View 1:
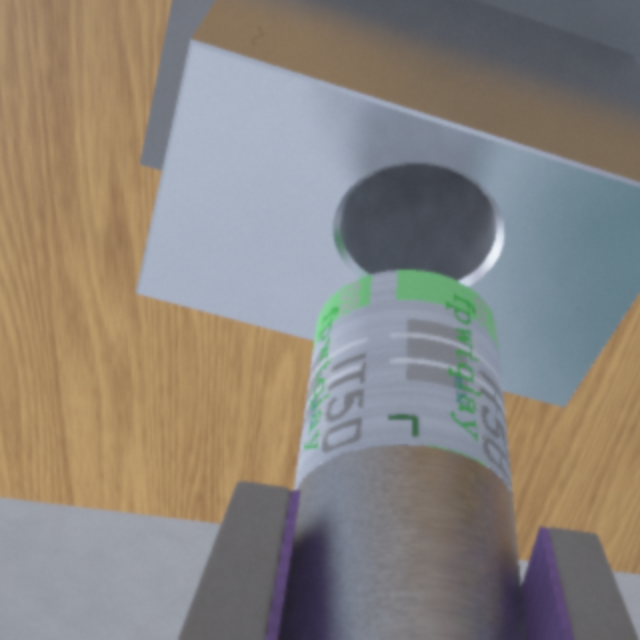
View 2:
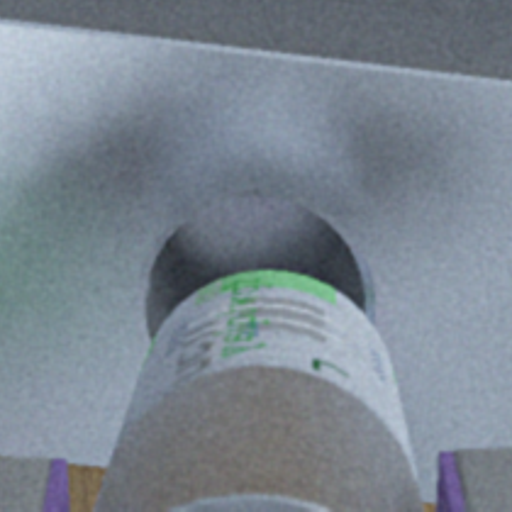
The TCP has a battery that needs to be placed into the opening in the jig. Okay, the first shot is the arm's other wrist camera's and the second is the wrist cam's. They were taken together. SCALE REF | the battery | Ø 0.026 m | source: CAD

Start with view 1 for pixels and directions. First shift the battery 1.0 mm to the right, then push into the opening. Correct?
No. Swing the battery's tail end 4° toward the viewer, pivoting on its leading end. Then make that move, and push it straight in.
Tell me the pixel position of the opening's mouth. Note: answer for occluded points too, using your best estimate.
[418, 233]
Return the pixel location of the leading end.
[406, 332]
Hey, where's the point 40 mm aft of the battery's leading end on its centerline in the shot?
[401, 624]
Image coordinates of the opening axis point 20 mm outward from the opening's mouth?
[414, 316]
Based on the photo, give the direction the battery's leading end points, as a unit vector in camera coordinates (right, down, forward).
[0.00, -0.60, 0.80]
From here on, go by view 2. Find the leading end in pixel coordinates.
[267, 398]
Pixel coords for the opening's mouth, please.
[255, 308]
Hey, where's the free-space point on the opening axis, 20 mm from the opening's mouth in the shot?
[256, 381]
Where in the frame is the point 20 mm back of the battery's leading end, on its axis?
[262, 488]
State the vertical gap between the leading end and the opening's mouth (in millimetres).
23.8 mm
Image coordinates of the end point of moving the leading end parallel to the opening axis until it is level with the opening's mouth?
[264, 309]
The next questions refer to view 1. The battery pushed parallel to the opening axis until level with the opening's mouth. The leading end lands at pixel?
[412, 232]
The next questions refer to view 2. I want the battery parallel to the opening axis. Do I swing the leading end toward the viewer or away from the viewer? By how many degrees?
toward, 4°
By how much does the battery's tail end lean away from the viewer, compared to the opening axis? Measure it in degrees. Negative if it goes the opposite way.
-4
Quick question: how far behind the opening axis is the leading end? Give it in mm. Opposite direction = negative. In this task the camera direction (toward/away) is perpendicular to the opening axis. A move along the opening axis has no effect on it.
0.1
